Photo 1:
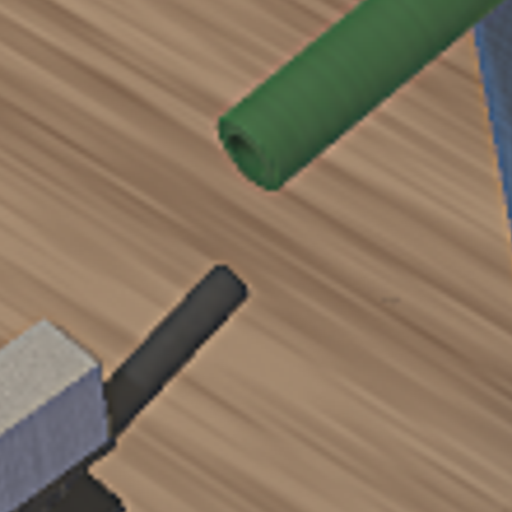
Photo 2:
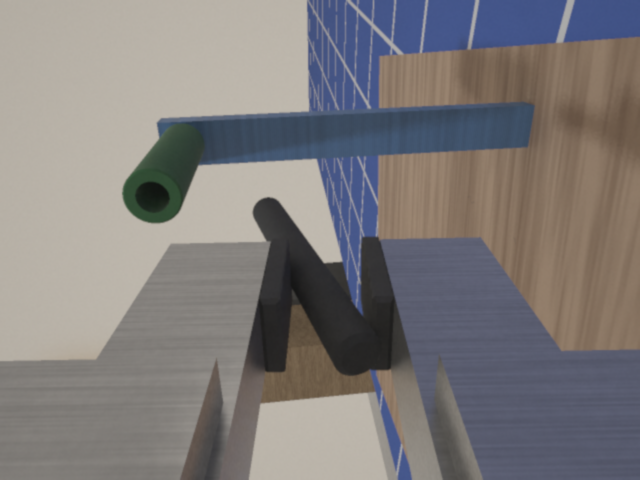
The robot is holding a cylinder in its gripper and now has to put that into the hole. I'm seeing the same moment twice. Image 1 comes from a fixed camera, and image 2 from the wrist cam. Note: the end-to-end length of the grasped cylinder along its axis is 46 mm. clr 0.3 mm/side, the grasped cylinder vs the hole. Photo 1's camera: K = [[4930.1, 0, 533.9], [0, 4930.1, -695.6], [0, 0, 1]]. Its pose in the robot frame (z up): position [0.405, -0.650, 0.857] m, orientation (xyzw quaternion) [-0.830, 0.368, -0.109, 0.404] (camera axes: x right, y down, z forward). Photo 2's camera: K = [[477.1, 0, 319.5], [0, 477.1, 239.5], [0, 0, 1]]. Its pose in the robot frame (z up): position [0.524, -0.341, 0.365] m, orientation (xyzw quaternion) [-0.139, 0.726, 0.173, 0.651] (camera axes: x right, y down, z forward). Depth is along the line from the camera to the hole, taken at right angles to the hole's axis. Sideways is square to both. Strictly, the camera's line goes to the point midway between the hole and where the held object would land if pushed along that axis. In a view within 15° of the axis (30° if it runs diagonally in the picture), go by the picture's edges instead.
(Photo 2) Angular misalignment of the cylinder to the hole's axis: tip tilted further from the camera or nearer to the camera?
Further

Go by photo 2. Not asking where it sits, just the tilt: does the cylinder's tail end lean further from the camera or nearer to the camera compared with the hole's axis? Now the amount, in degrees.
Nearer, 4 degrees

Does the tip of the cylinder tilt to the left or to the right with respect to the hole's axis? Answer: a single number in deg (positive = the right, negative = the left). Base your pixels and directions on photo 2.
-11

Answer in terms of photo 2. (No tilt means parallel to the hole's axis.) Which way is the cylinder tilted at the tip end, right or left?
Left

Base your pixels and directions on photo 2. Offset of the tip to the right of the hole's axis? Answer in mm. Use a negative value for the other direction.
21.3

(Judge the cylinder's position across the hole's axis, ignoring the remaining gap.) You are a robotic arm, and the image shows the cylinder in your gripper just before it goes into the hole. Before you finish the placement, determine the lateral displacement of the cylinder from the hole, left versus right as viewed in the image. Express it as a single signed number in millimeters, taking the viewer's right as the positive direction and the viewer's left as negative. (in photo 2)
+21.3 mm

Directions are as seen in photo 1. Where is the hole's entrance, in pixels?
(246, 155)

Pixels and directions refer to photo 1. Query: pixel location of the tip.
(235, 276)

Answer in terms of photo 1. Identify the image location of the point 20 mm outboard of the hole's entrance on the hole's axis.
(125, 255)

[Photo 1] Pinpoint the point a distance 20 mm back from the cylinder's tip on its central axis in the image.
(125, 394)

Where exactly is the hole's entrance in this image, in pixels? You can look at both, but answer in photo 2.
(152, 197)

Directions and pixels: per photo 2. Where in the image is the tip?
(266, 210)

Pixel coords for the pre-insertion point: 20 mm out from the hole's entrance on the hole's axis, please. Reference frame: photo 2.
(126, 241)

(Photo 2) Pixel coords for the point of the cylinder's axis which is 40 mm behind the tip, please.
(340, 326)

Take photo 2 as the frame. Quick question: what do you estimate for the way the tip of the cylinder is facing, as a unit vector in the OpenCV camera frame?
[-0.32, -0.40, 0.86]

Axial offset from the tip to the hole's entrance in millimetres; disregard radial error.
4.2 mm

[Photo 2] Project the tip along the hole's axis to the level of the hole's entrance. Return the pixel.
(266, 202)

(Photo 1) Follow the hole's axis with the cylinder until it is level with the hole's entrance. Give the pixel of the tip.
(260, 256)

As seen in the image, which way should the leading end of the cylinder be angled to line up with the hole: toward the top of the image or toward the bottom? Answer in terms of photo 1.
bottom

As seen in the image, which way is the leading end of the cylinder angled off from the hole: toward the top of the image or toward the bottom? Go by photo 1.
top
